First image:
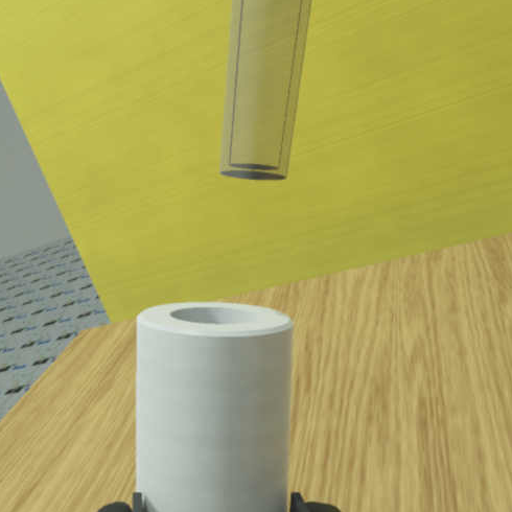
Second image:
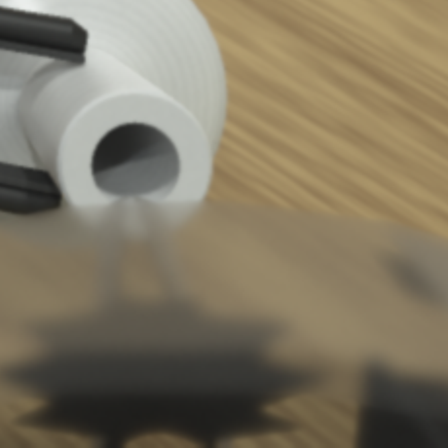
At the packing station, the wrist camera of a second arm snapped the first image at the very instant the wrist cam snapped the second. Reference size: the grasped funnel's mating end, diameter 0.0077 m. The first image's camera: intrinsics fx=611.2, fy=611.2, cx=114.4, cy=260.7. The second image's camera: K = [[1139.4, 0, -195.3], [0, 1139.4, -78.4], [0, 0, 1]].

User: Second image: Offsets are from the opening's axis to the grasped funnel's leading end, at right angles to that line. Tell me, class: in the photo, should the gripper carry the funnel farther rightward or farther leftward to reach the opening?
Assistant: It should carry it farther rightward.

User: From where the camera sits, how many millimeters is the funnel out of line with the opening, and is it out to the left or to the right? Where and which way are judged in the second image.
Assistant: 3.1 mm, to the left

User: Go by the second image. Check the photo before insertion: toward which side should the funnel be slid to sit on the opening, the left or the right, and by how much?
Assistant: The right, 3.1 mm

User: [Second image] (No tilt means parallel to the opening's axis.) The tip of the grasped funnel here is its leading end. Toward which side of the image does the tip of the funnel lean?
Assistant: Right

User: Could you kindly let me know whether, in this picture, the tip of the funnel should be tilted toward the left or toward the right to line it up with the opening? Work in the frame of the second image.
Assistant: The tip should be tilted toward the left.

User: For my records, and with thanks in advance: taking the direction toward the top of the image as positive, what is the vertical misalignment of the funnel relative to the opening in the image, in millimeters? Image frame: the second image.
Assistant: -2.5 mm
